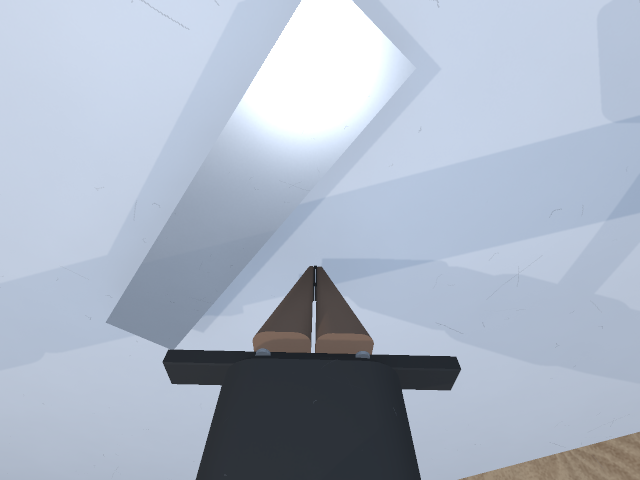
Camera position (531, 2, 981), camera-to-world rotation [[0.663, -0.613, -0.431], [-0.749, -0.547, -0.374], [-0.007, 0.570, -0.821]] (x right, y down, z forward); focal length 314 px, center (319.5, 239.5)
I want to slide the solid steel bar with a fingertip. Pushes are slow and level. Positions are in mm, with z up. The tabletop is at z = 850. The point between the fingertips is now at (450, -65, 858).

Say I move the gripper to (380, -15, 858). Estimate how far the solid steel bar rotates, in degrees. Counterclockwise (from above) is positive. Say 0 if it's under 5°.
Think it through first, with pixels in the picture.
The push goes from (315, 272) to (162, 298).
In the picture, it goes mostly left.
The center of mass is at (225, 217).
The push's line passes below the center of mass.
Pushing left, below the center of mass, turns it clockwise.
Answer: -15

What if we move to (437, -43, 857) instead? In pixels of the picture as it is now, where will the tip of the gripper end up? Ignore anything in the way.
(264, 262)

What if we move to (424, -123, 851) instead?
(357, 334)

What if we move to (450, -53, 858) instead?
(296, 259)
